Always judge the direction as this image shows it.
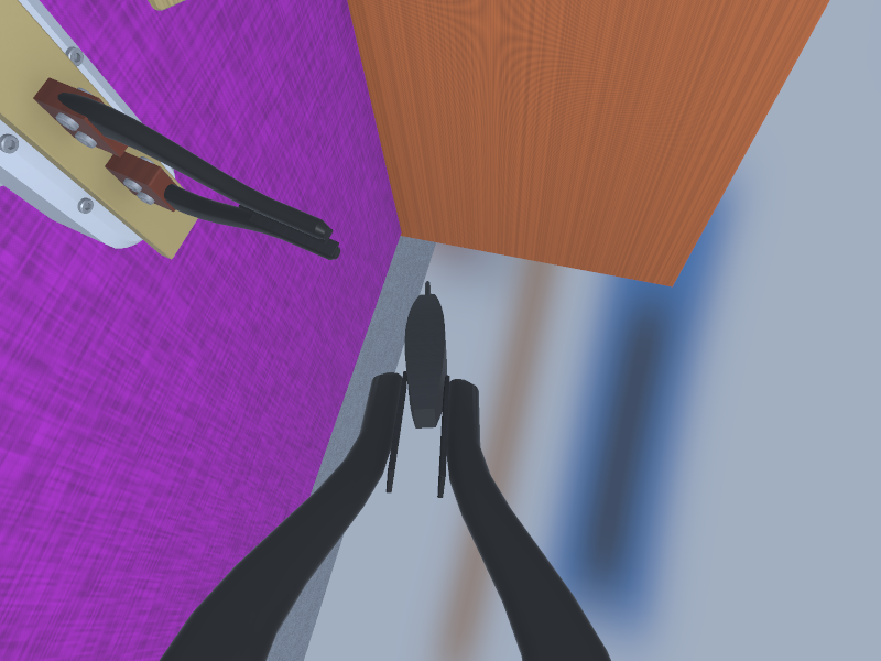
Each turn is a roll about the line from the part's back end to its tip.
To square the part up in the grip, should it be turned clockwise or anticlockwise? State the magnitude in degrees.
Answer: clockwise, 9 deg

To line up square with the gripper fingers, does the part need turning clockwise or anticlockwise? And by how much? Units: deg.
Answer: clockwise, 9 deg
